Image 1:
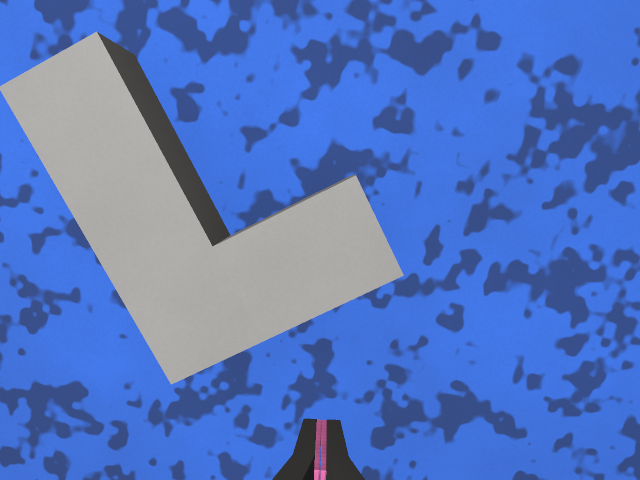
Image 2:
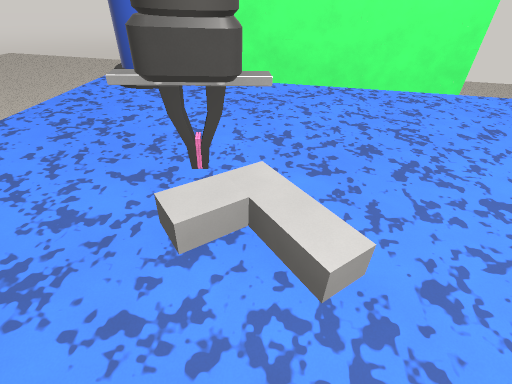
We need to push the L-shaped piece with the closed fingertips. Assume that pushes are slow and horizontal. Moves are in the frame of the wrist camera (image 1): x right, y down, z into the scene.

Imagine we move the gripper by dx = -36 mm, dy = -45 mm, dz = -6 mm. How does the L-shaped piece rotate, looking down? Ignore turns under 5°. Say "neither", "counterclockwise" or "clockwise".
clockwise
